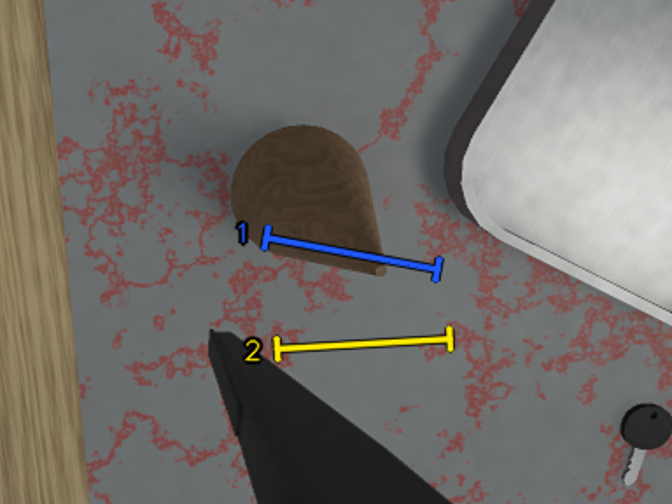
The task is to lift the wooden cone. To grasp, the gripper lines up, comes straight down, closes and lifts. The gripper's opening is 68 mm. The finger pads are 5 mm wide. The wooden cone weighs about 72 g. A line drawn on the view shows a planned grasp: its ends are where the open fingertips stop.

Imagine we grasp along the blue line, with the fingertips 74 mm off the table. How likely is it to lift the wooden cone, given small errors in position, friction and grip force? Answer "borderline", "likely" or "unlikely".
likely
